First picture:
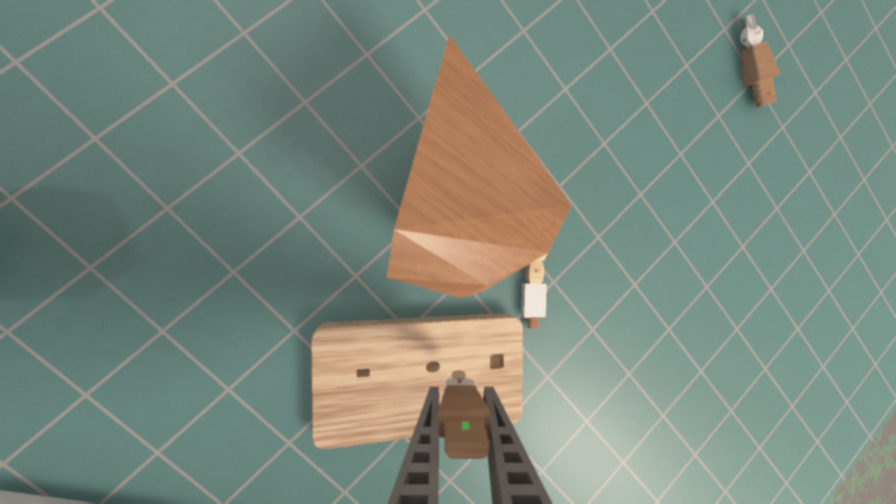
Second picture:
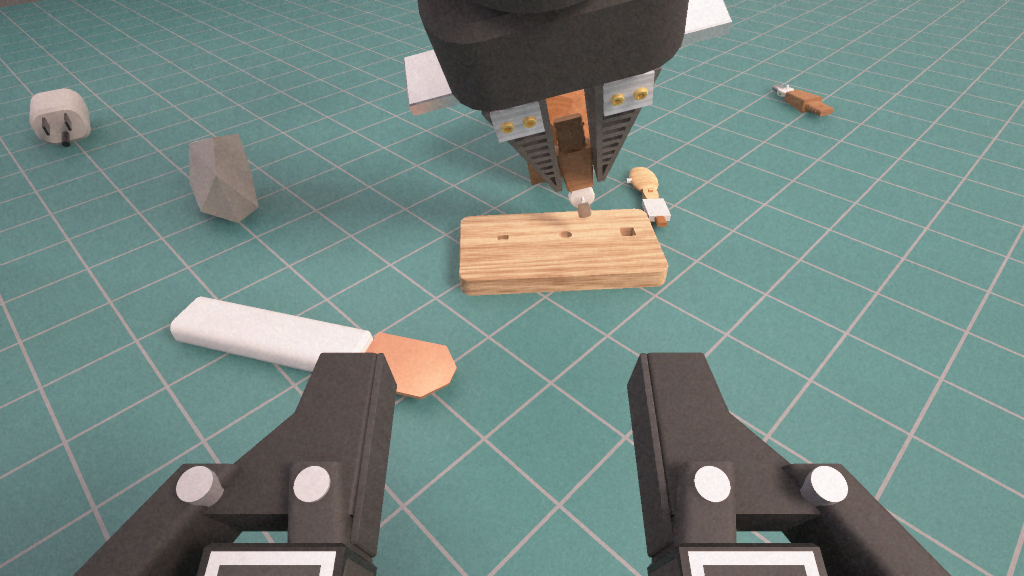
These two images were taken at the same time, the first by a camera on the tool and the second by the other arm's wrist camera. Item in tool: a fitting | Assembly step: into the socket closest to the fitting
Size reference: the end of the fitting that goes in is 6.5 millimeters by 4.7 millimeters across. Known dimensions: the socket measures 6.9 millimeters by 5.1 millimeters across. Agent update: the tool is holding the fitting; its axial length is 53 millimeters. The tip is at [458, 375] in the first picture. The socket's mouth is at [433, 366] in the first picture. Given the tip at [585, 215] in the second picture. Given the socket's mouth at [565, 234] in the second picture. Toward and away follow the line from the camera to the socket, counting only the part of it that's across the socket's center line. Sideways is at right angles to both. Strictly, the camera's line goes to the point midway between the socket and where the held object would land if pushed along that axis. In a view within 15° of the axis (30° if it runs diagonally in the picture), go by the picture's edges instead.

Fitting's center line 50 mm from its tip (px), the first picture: [466, 445]
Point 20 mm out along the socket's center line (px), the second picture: [567, 201]
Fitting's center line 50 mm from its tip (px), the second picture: [568, 123]
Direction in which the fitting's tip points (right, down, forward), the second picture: [0.23, 0.73, 0.65]
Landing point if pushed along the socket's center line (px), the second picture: [583, 233]
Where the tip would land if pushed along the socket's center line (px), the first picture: [452, 365]
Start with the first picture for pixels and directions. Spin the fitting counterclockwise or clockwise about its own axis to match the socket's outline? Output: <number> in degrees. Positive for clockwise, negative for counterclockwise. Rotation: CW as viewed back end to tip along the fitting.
0
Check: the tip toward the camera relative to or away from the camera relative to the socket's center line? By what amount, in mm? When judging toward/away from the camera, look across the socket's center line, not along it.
Away, 4.7 mm
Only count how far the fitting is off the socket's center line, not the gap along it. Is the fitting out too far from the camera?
Yes
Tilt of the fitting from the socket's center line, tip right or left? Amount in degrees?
Right, 11°
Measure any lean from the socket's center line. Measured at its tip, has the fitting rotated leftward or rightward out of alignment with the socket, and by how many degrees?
Rightward, 11°
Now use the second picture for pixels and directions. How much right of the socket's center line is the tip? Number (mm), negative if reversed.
+9.2
